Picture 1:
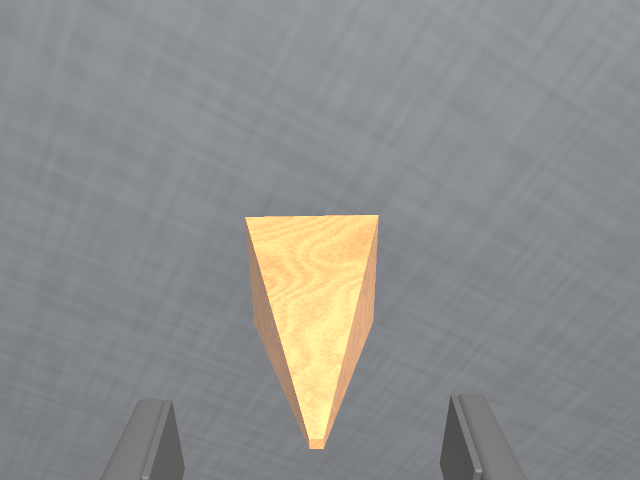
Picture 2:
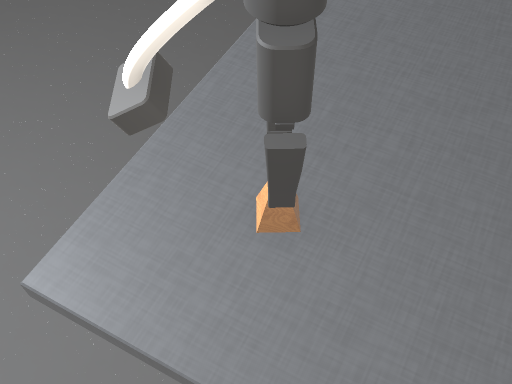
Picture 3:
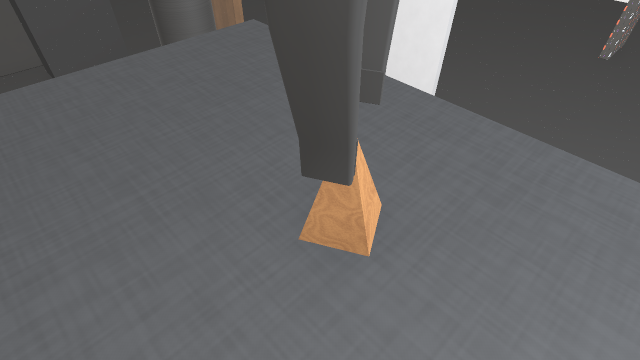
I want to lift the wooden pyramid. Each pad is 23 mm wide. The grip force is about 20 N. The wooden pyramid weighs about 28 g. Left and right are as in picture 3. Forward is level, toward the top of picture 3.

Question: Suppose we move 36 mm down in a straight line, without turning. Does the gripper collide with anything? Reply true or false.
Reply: false
